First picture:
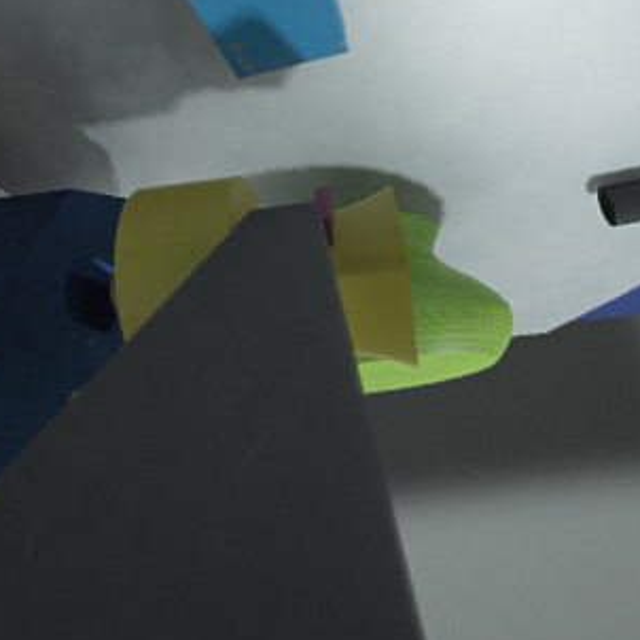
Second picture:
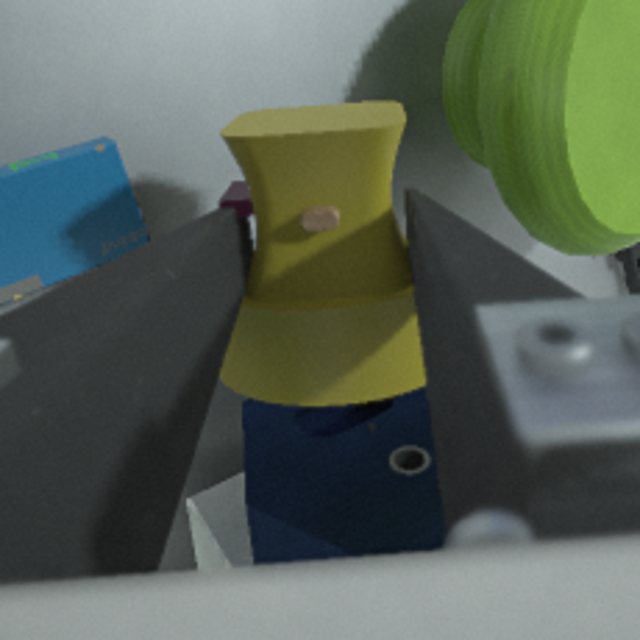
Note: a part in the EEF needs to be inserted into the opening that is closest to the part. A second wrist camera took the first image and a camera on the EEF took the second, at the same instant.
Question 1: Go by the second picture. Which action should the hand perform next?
Swing the part's back end 2° away from the viewer, pivoting on its tip. Twist it 35° anticlockwise, as seen from its back end. Move the part 6 mm away from the viewer. Then slide it straight in.
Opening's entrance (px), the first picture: (98, 294)
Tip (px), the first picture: (130, 306)
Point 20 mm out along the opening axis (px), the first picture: (177, 283)
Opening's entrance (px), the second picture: (346, 406)
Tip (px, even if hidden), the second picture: (344, 385)
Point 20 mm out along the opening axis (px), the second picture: (341, 336)
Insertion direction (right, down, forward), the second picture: [0.04, 0.95, 0.30]
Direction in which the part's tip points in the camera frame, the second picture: [0.06, 0.94, 0.33]
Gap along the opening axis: 10 mm
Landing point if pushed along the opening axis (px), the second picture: (347, 421)
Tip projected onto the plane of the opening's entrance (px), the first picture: (87, 312)
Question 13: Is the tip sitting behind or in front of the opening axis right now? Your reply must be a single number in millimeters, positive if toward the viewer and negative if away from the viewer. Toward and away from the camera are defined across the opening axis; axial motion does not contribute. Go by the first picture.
5
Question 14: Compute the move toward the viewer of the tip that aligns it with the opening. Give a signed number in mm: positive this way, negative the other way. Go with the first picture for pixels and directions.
-5
